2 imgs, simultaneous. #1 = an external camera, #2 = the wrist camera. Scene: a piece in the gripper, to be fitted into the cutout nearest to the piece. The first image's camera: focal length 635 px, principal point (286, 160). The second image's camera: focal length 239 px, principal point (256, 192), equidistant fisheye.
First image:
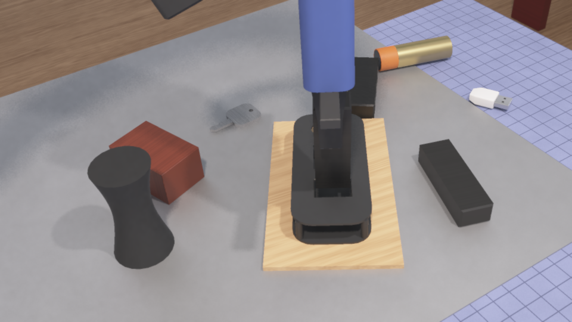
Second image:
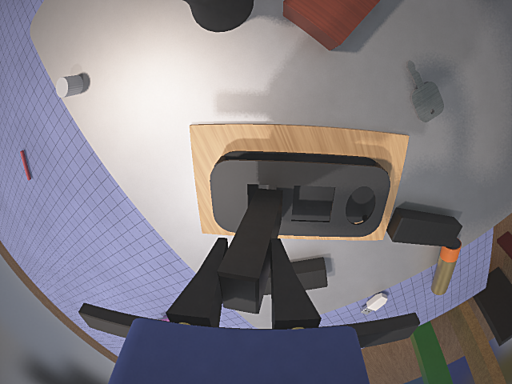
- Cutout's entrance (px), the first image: (332, 187)
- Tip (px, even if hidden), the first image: (332, 180)
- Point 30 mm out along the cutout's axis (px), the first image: (331, 154)
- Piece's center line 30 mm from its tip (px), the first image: (332, 150)
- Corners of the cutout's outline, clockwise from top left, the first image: (314, 179), (350, 178), (351, 196), (314, 197)
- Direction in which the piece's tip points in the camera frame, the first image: [0.06, 0.68, 0.73]
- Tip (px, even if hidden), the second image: (269, 204)
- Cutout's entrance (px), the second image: (262, 202)
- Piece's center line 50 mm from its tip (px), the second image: (252, 256)
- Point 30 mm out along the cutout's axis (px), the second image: (257, 229)
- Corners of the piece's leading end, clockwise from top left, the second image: (259, 189), (281, 191), (279, 219), (259, 217)
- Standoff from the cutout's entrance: 2.0 mm
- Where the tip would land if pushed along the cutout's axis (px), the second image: (270, 203)
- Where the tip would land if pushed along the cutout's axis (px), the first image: (332, 182)
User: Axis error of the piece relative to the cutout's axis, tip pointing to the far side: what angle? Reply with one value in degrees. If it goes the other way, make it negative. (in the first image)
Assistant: 6.5
